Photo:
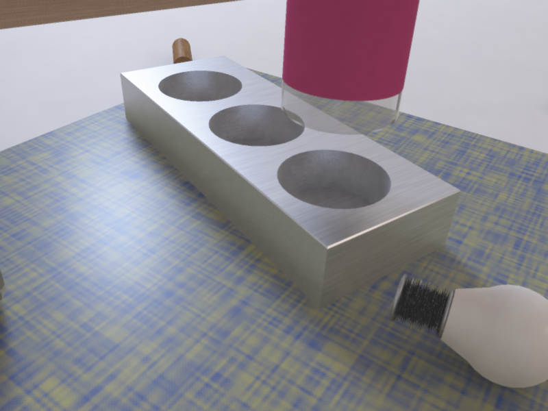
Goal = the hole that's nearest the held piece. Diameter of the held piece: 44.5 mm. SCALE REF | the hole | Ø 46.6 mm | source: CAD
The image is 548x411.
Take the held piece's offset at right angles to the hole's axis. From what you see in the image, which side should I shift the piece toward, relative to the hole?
The right
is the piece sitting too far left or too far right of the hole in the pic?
too far left
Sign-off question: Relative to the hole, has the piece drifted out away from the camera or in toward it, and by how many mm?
Out away from the camera, 1.4 mm
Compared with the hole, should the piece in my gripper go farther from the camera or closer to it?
It should go closer to the camera.
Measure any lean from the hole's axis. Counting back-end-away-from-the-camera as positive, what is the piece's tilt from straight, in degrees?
3 degrees
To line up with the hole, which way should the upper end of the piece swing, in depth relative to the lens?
Toward the lens
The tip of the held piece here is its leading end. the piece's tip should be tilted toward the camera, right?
no
